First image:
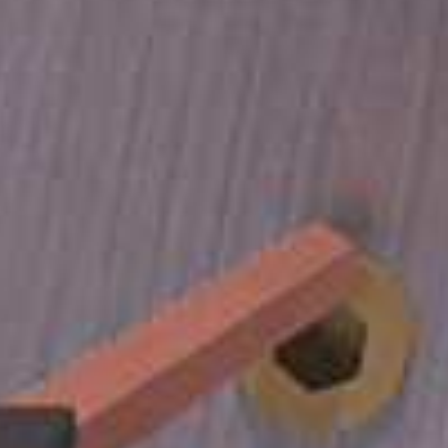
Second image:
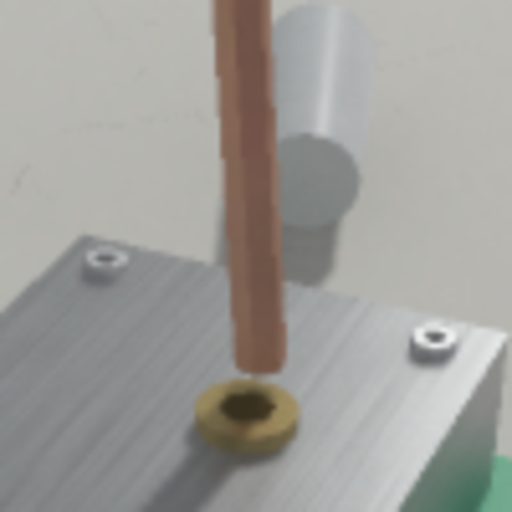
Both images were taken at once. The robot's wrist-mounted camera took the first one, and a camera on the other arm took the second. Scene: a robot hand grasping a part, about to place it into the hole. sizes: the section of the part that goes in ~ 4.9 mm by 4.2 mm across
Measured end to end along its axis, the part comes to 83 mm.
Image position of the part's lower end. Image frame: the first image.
(317, 266)
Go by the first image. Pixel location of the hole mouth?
(320, 343)
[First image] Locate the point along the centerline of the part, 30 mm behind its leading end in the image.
(105, 402)
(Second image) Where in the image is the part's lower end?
(261, 365)
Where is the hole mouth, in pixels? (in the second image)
(247, 407)
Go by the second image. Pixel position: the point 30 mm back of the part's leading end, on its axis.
(244, 59)
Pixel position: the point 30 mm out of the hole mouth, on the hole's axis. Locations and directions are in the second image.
(257, 103)
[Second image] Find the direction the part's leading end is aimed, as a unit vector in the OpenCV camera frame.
[0.12, 0.85, 0.52]
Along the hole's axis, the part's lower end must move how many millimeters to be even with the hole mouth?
1.8 mm
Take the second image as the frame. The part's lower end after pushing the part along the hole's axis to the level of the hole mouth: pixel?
(260, 381)
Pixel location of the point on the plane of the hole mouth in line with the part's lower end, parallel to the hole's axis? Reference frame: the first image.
(325, 259)
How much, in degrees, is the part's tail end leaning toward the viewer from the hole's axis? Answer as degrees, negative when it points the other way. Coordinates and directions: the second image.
-1
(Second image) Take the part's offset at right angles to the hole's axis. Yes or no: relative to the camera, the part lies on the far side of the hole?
Yes
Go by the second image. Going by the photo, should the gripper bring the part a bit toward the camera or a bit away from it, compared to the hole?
A bit toward the camera, 4.3 mm.
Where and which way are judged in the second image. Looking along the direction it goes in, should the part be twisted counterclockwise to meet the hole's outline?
No.
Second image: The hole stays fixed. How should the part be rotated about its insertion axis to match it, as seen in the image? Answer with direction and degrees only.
clockwise 9 degrees
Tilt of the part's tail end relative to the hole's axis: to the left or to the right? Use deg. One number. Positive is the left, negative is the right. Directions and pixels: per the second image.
5
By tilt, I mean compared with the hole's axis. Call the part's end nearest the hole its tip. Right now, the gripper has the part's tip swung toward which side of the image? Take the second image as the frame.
Right
